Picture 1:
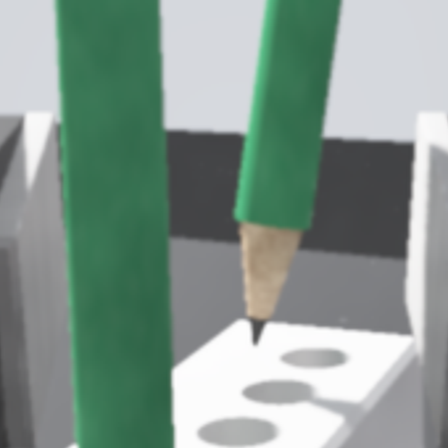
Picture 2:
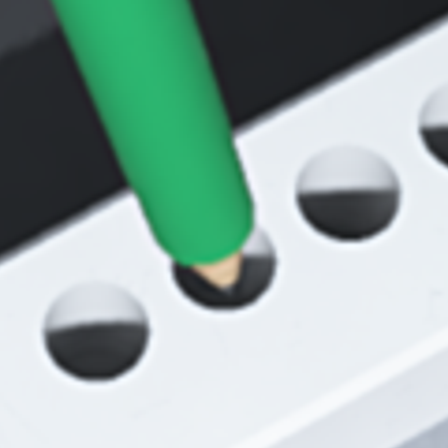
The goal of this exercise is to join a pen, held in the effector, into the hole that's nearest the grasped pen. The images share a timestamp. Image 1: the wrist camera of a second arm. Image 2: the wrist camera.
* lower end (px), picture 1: (254, 346)
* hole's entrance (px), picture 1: (280, 391)
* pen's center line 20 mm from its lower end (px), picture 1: (277, 189)
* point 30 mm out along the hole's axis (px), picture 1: (275, 151)
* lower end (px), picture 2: (229, 287)
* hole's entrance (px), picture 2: (223, 261)
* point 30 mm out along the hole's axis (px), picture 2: (232, 130)
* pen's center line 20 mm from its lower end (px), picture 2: (194, 195)
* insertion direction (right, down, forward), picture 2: [0.06, 0.40, 0.92]
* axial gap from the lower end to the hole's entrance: 4.8 mm
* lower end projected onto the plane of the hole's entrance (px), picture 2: (228, 306)
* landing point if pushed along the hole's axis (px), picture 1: (255, 383)

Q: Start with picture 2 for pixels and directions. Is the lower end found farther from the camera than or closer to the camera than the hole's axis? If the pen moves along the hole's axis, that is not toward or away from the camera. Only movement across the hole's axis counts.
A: closer

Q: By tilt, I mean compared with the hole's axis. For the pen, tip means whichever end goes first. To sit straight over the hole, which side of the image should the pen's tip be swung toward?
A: Left

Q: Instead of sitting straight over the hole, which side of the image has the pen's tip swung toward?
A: Right

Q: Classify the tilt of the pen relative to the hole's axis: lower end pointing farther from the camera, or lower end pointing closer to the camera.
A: closer

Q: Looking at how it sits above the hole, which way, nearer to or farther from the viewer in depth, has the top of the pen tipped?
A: Away from the viewer

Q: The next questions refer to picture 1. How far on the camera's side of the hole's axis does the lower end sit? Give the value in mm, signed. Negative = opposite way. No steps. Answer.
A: -3.2

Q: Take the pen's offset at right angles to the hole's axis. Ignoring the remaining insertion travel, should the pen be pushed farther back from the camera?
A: No.

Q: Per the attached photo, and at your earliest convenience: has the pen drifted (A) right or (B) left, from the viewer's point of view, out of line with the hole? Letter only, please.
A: B

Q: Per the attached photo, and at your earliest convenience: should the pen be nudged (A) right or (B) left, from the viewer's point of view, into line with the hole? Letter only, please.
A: A
